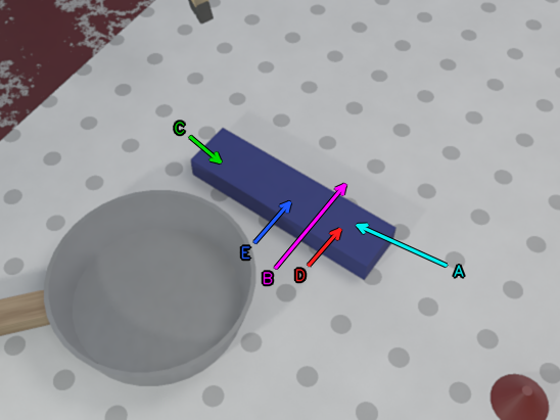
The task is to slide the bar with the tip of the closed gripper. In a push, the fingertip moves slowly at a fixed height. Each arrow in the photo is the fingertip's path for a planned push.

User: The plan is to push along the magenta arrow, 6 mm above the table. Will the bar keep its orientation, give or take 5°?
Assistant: No.
